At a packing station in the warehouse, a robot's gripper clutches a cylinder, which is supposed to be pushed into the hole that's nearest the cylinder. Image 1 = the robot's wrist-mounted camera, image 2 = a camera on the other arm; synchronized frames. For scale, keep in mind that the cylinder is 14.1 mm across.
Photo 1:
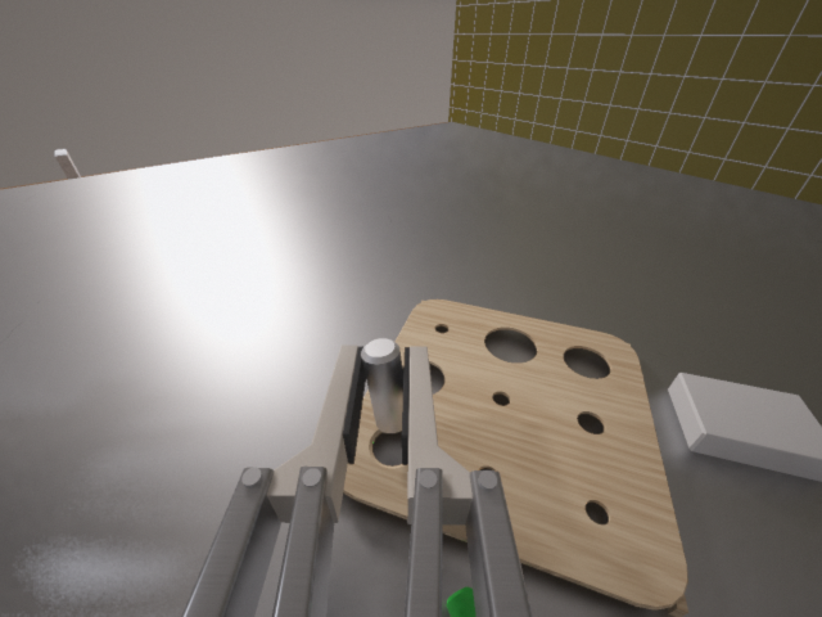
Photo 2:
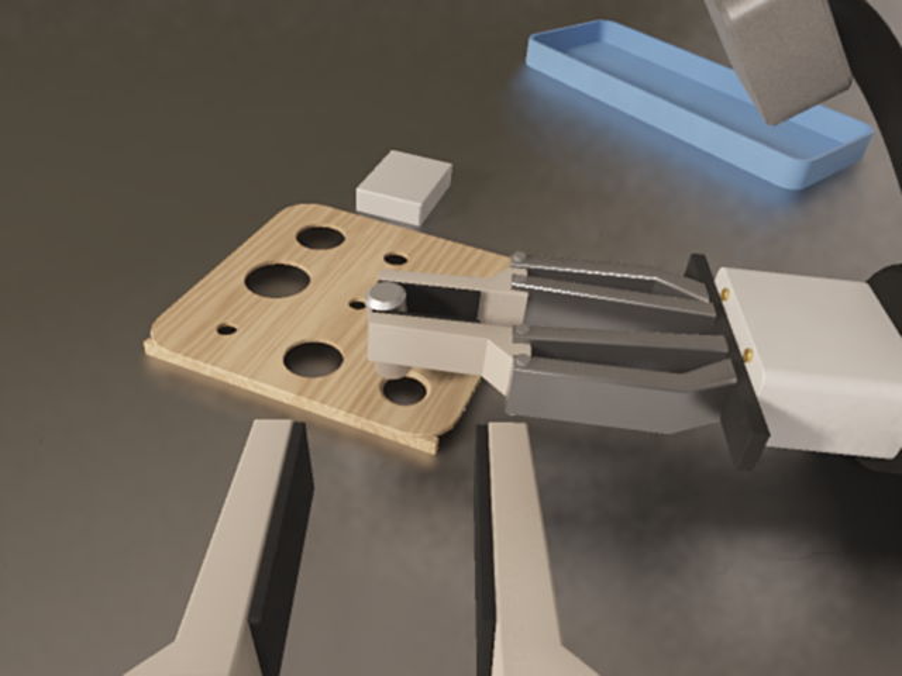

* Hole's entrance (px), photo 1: (392, 445)
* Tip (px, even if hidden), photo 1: (393, 422)
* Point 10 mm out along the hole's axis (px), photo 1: (392, 431)
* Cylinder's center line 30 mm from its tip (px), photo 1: (383, 366)
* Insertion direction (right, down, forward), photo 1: [-0.01, 0.79, 0.61]
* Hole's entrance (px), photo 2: (405, 387)
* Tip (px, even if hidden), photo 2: (393, 368)
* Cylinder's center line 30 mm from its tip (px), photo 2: (387, 310)
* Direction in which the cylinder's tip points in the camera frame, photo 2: [0.03, 0.70, 0.71]
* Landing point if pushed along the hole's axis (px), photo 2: (393, 386)
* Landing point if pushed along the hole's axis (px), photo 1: (393, 435)
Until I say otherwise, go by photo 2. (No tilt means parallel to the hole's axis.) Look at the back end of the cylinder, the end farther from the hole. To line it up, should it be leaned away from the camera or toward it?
Away
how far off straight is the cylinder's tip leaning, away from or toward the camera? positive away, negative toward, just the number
+5.8°
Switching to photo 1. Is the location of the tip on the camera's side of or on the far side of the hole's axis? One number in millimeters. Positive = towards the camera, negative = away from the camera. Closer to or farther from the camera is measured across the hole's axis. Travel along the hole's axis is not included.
-4.6
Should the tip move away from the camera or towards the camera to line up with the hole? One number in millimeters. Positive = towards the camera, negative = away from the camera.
4.6
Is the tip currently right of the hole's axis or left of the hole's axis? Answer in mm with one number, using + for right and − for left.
0.5
